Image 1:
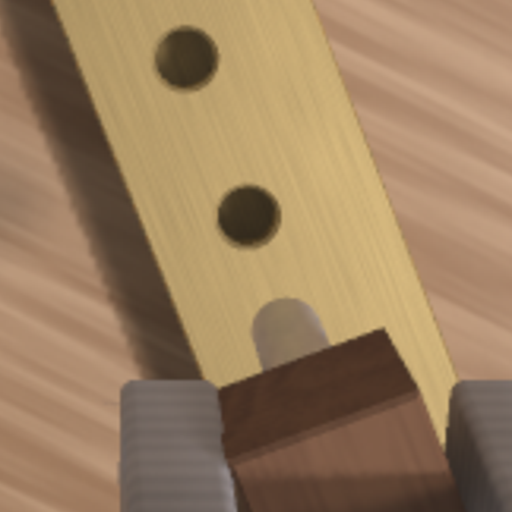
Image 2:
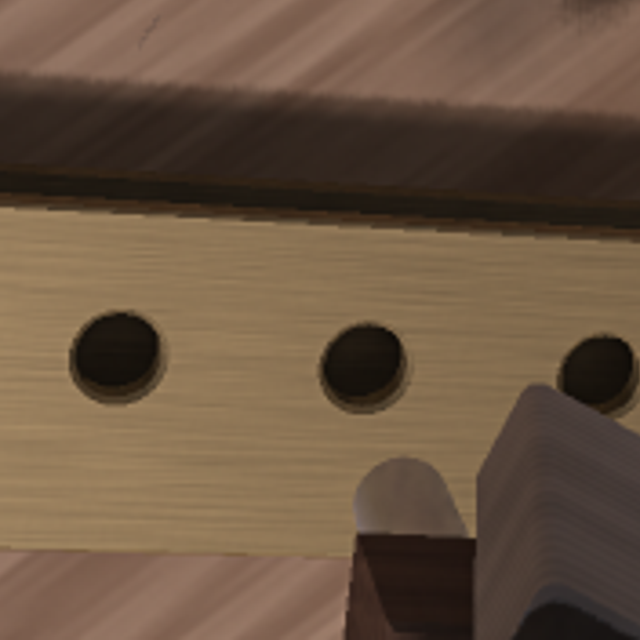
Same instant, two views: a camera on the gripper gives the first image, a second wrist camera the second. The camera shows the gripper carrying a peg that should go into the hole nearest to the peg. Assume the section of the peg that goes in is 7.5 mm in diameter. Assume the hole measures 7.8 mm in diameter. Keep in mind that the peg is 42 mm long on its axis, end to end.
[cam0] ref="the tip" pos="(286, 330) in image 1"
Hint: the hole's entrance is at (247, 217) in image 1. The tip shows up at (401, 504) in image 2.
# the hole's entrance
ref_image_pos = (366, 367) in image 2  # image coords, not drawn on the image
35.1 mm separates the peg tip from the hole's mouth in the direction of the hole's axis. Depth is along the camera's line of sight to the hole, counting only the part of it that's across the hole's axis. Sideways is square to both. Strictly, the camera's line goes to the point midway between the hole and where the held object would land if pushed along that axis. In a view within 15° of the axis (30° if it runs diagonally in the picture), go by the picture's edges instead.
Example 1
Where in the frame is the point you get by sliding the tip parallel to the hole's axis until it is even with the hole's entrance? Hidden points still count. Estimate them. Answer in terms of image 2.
(321, 347)

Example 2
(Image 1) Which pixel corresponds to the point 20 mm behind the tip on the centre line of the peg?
(315, 405)

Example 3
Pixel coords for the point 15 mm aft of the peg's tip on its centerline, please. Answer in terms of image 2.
(432, 582)

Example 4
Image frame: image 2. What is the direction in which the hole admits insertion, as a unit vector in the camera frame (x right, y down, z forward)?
[-0.24, -0.13, 0.96]

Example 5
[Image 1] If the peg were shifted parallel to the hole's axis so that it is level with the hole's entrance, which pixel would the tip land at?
(247, 252)

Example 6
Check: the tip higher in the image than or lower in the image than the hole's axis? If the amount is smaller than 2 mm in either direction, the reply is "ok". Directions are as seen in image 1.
Lower

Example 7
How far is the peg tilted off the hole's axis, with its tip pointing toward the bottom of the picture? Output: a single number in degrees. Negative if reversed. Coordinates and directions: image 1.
-4

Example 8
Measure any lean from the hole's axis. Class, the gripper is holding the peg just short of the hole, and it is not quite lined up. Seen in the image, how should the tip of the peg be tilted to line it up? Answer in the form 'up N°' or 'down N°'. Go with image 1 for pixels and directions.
down 4°

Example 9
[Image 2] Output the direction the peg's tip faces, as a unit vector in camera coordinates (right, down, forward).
[-0.18, -0.09, 0.98]

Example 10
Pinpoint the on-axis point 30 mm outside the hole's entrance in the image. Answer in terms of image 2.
(439, 500)

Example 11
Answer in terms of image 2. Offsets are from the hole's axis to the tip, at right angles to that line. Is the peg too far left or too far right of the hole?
left

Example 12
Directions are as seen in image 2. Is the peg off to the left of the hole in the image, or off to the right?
It's off to the left.

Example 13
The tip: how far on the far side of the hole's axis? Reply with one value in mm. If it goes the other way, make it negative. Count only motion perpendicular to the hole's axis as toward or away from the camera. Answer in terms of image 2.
-4

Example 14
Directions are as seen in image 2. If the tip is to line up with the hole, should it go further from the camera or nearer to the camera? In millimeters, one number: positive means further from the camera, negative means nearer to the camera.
+4
